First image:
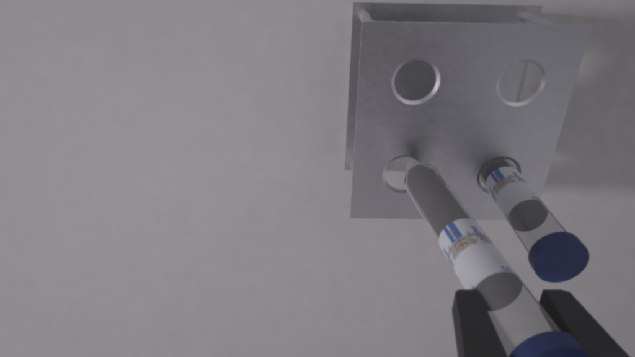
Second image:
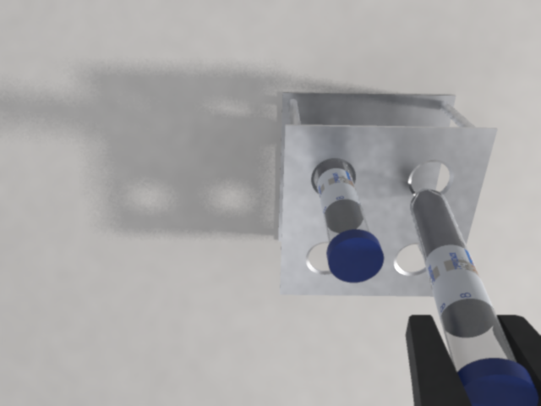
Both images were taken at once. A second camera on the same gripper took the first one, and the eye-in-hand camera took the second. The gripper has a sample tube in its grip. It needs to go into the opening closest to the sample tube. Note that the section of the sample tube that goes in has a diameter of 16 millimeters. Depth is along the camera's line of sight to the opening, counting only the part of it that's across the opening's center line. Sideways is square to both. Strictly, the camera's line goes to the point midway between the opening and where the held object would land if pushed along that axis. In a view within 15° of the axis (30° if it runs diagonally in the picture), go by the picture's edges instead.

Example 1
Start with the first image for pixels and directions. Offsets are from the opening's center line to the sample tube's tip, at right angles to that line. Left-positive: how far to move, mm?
4.7 mm
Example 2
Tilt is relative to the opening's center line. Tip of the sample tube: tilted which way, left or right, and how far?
7° to the left
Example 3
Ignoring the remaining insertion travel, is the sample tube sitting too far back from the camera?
No.
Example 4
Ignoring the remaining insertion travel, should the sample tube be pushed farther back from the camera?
Yes.
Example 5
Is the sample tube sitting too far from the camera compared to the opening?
No
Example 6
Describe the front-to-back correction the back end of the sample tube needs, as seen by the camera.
Leaning toward the camera
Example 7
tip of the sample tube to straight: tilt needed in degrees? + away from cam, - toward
+3°
